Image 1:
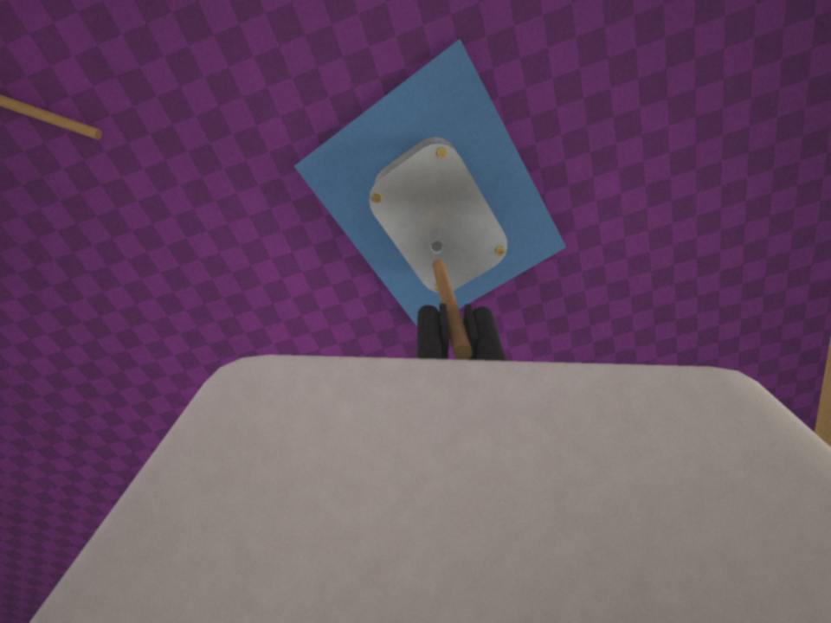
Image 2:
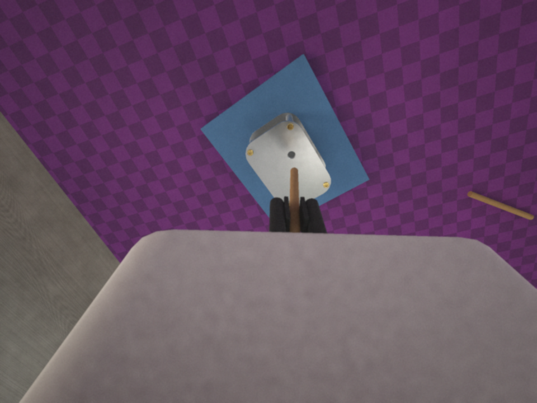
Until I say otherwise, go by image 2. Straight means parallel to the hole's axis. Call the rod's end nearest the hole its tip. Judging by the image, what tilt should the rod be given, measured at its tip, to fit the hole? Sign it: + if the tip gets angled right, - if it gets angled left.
-2.5°

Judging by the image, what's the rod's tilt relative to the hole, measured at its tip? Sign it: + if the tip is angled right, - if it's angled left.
2.5°

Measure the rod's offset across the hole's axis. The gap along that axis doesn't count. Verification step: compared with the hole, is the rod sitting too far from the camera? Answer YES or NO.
YES

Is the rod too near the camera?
No
